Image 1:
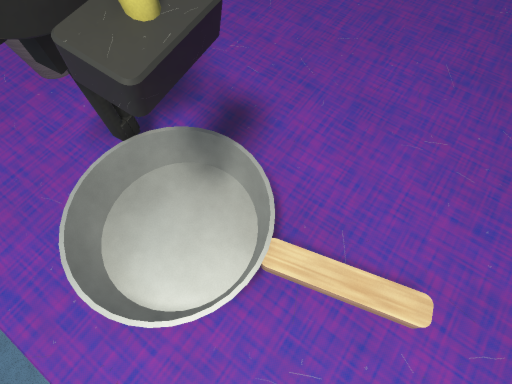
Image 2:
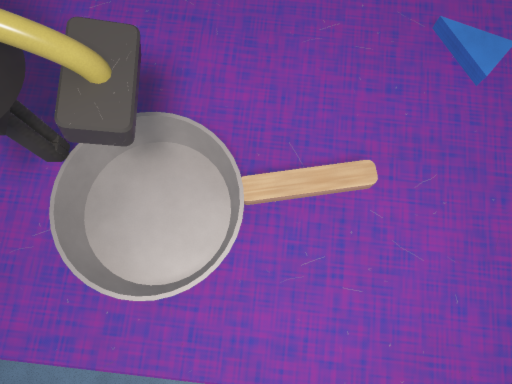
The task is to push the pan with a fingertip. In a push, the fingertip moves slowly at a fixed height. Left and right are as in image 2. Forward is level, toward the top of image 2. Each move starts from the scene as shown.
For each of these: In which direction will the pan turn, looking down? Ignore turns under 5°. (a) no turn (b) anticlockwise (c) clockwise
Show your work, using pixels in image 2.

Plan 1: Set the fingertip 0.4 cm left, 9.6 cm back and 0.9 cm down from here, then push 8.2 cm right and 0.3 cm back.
Center of mass: (164, 206)
Path: (42, 263) to (140, 267)
Looking along the push, its line passes 5.4 cm right of the center of mass.
Pushing on the right turns it counterclockwise.
Answer: b

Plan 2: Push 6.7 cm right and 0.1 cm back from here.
Center of mass: (164, 206)
Path: (56, 151) to (133, 152)
Looking along the push, its line passes 4.4 cm left of the center of mass.
Pushing on the left turns it clockwise.
Answer: c

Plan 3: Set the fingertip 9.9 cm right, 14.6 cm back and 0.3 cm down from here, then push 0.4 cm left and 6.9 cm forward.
Center of mass: (164, 206)
Path: (161, 326) to (160, 240)
The line of the push goes through the center of mass.
That leaves almost no lever to turn it.
Answer: a

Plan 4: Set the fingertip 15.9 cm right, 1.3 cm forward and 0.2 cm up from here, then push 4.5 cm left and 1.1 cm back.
Center of mass: (164, 206)
Path: (239, 136) to (186, 148)
Looking along the push, its line passes 4.2 cm right of the center of mass.
Pushing on the right turns it counterclockwise.
Answer: b

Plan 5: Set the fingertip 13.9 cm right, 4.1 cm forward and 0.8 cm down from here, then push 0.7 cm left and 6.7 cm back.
Center of mass: (164, 206)
Path: (218, 113) to (208, 182)
Looking along the push, its line passes 3.7 cm left of the center of mass.
Pushing on the left turns it clockwise.
Answer: c

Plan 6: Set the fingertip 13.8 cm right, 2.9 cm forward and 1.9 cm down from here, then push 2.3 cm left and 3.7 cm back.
Center of mass: (164, 206)
Path: (217, 129) to (191, 167)
The line of the push goes through the center of mass.
That leaves almost no lever to turn it.
Answer: a
